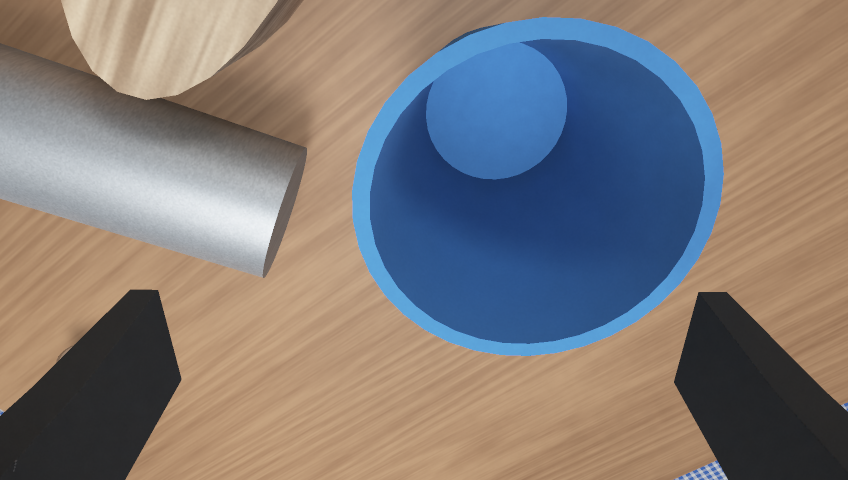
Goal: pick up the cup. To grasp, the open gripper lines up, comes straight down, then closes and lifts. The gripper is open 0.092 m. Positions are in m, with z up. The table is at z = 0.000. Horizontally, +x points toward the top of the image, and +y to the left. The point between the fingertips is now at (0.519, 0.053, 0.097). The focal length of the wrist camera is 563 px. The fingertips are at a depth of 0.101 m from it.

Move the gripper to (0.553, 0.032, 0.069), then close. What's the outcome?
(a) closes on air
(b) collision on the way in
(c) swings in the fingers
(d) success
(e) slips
d
